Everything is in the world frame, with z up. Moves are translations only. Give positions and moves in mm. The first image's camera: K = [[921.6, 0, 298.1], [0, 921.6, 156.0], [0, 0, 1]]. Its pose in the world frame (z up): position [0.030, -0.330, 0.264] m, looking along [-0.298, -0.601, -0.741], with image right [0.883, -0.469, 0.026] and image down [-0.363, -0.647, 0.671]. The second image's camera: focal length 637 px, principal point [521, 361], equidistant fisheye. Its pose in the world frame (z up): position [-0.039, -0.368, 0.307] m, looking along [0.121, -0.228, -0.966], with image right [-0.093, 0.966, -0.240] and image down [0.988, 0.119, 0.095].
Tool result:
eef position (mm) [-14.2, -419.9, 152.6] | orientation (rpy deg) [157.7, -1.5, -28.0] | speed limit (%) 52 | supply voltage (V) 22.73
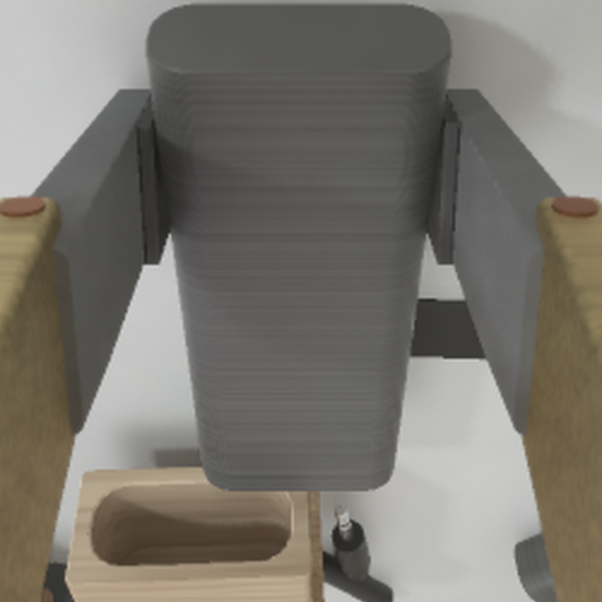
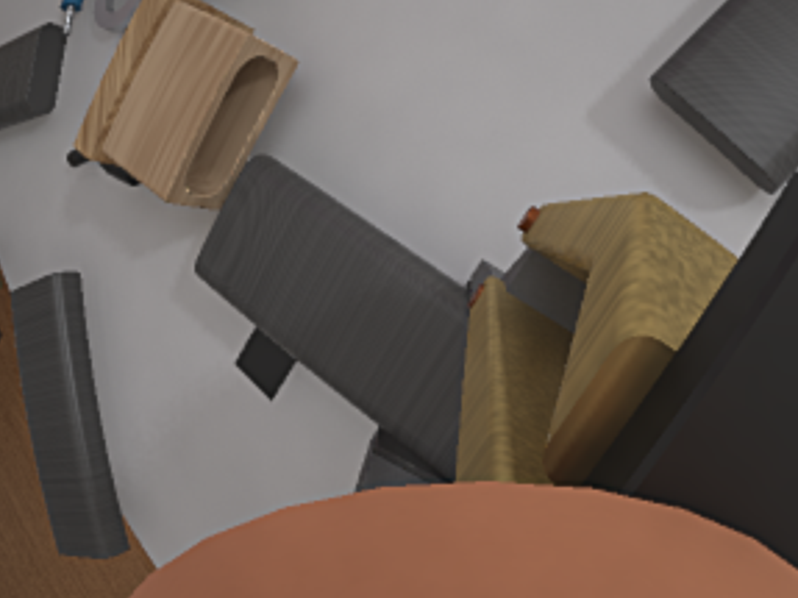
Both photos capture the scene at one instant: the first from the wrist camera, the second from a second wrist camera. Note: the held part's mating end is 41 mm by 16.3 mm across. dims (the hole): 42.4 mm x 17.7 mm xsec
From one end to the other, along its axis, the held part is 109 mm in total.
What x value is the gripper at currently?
-14.2

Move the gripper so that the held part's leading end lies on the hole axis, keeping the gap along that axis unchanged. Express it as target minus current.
[-20.6, 10.5, 9.6]
